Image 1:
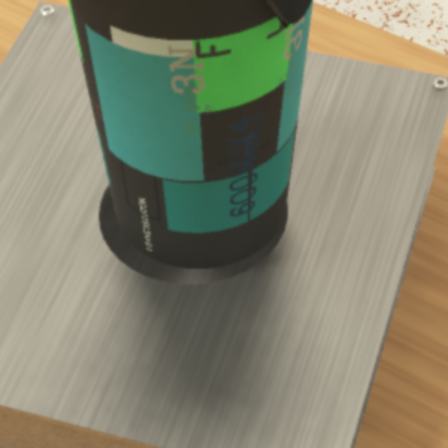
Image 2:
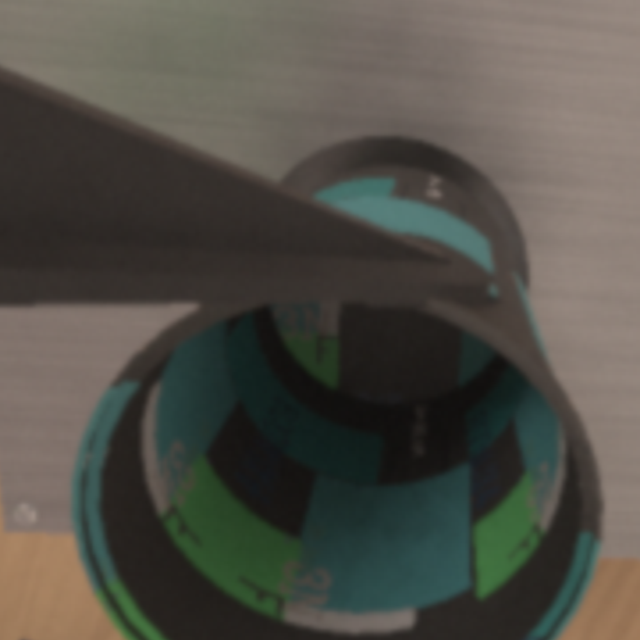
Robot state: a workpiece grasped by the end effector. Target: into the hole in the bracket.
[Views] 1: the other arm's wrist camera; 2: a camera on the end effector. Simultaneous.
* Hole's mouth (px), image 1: (193, 210)
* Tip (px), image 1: (200, 202)
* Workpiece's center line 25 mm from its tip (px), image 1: (197, 136)
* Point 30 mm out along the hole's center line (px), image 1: (188, 130)
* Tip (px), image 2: (393, 291)
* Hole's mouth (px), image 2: (390, 276)
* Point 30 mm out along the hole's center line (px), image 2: (380, 324)
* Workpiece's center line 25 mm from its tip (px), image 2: (385, 333)
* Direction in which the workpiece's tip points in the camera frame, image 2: [-0.08, -0.38, 0.92]
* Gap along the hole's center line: 2.9 mm
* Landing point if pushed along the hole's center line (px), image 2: (394, 287)
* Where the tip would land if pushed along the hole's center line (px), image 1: (201, 209)

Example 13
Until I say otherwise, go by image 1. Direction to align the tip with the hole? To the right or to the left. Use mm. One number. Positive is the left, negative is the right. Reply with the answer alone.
+2.5

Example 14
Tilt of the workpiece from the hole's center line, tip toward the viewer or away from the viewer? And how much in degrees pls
0°

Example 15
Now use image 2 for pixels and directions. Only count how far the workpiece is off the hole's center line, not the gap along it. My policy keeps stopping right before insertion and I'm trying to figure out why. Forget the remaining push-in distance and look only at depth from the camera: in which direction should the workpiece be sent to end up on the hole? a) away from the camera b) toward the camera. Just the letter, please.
b
